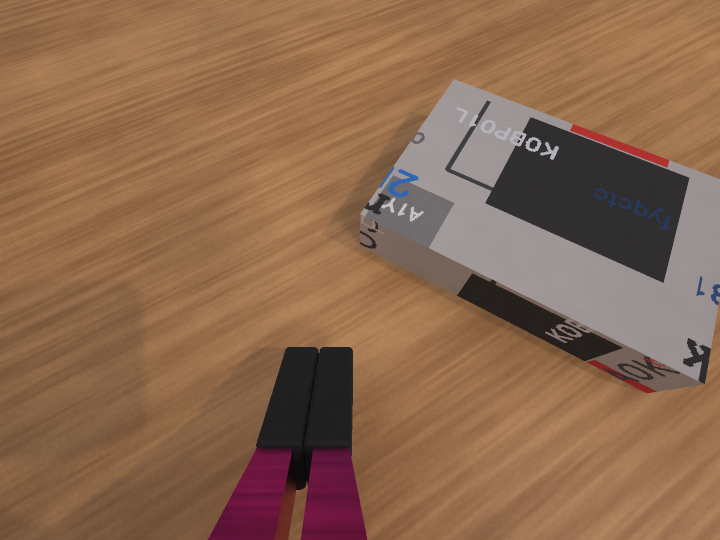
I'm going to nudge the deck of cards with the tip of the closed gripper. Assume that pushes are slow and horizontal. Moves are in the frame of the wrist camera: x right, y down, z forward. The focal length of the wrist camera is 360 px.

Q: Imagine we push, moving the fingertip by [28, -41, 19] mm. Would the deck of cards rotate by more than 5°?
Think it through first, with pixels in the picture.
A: The push goes from [320, 366] to [424, 206].
In the picture, it goes mostly up.
The center of mass is at [539, 217]. Projected to the push's height, it's at [545, 210].
The push's line passes left of the center of mass.
Pushing up, left of the center of mass, turns it clockwise.
Answer: Yes.
